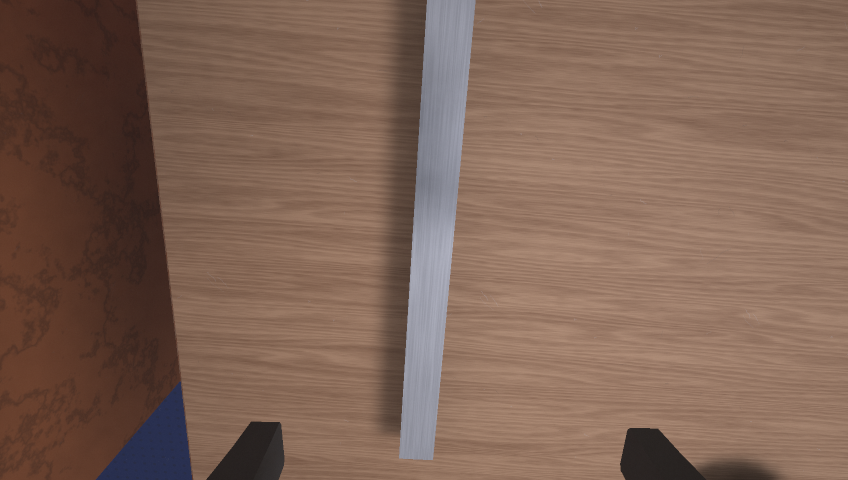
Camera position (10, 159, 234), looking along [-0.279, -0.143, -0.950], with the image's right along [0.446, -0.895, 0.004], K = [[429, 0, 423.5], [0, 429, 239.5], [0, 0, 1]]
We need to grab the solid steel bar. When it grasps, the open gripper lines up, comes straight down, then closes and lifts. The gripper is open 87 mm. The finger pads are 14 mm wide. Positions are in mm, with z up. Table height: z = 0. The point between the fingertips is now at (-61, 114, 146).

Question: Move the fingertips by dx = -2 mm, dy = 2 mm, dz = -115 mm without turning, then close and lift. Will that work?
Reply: No.

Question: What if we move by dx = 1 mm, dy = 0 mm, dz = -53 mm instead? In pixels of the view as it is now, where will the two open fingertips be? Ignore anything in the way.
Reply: (328, 330) and (561, 334)
